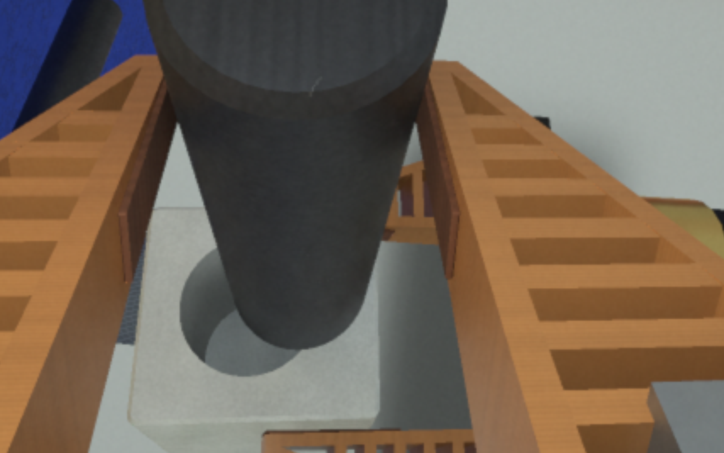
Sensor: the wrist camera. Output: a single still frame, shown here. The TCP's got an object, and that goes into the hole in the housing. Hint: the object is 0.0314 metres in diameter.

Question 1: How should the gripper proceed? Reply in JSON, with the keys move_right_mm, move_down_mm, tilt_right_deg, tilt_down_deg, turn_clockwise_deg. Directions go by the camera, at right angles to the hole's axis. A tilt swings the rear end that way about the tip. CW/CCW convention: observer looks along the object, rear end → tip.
{"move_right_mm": -11.9, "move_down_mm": 3.4, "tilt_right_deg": 0, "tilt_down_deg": -2, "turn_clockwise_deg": 0}
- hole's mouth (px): (250, 304)
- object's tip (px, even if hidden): (300, 282)
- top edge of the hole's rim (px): (256, 237)
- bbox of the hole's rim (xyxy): [179, 237, 318, 376]
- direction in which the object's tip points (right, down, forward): [-0.12, 0.47, 0.88]
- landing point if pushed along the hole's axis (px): (300, 291)
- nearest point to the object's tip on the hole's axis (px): (248, 295)
